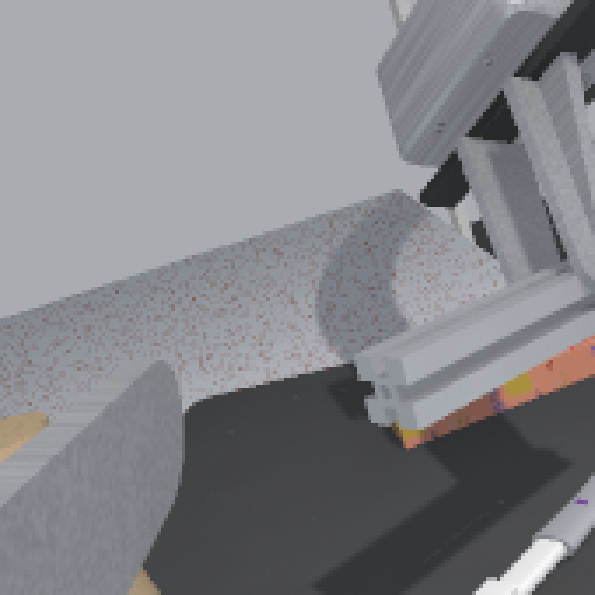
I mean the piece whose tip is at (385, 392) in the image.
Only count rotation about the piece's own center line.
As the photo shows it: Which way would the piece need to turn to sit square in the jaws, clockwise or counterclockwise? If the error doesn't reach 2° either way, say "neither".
Counterclockwise

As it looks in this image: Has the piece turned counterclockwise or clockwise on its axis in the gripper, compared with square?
Clockwise

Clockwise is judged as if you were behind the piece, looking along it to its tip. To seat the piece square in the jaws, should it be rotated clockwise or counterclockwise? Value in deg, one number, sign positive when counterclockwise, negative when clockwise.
-30

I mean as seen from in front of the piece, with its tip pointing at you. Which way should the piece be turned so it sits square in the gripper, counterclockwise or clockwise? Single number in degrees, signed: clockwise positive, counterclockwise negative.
-30
